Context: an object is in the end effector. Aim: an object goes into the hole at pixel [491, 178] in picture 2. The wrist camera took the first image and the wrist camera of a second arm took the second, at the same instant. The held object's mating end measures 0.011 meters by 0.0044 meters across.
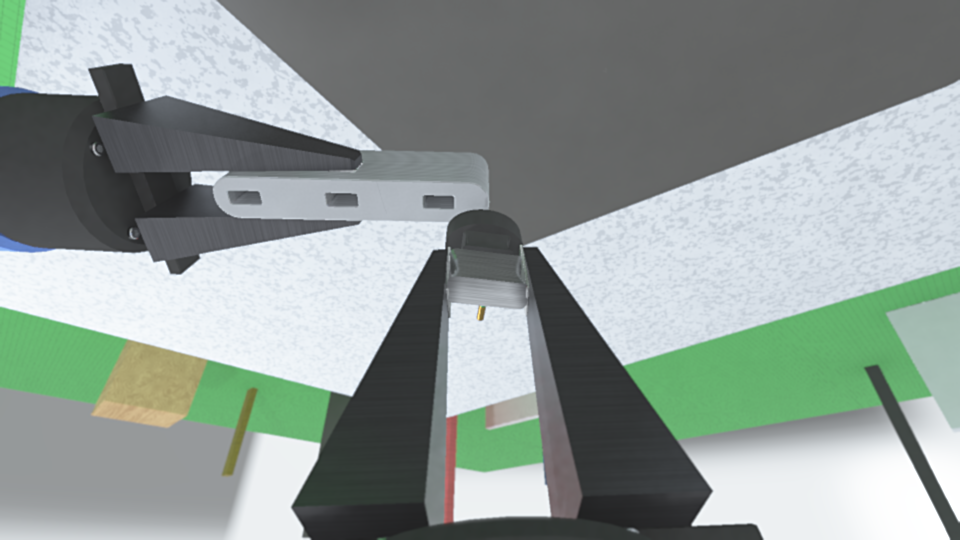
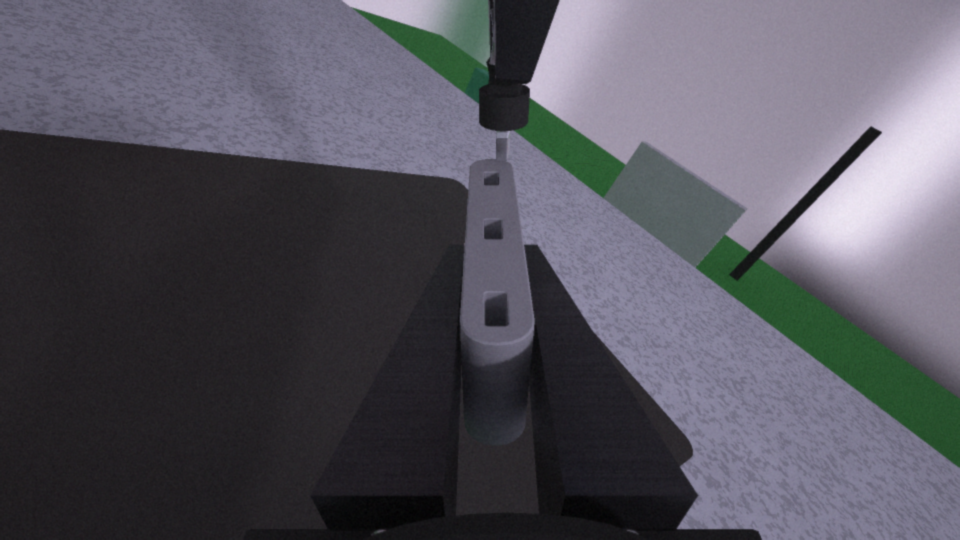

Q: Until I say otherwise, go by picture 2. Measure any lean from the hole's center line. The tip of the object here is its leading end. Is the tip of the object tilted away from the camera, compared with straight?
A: No
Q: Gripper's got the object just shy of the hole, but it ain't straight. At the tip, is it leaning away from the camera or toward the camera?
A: Toward
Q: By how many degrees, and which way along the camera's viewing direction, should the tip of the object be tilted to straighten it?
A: 1.7° away from the camera
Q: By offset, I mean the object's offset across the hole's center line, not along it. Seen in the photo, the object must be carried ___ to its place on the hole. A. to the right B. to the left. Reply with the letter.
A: B
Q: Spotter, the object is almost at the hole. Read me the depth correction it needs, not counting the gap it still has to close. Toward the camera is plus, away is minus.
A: +17.0 mm
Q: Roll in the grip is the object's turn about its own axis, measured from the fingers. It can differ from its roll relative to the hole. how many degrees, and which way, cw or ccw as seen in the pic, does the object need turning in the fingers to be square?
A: 9.6° ccw
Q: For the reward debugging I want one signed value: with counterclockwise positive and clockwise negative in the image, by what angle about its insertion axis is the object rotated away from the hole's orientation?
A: -7.2°
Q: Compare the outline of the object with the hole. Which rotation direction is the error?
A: Clockwise
